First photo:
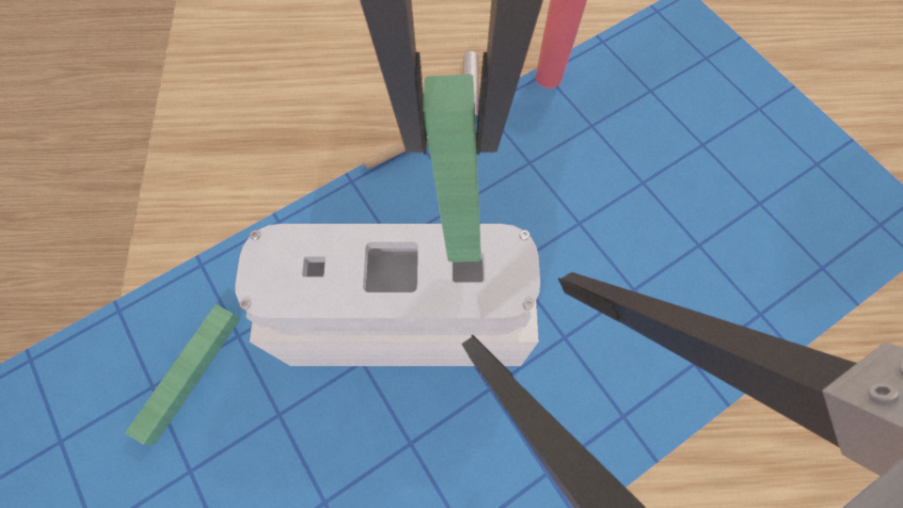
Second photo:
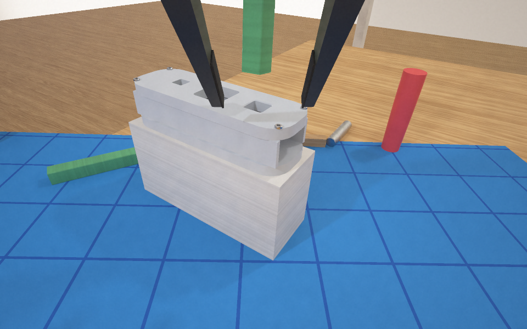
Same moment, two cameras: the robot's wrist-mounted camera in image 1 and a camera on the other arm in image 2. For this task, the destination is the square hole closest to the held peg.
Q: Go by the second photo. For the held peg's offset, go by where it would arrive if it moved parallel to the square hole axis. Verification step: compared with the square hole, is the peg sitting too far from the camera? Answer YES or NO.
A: YES
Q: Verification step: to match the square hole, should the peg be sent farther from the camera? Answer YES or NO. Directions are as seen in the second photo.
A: NO
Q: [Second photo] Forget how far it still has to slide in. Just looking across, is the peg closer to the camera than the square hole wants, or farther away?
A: farther away
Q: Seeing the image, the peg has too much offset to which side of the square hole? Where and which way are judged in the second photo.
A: The left
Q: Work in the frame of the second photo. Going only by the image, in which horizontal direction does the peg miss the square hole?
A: Leftward
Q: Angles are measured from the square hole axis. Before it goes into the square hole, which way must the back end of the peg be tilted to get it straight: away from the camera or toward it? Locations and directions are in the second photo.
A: The back end must be tilted 9° toward the camera.
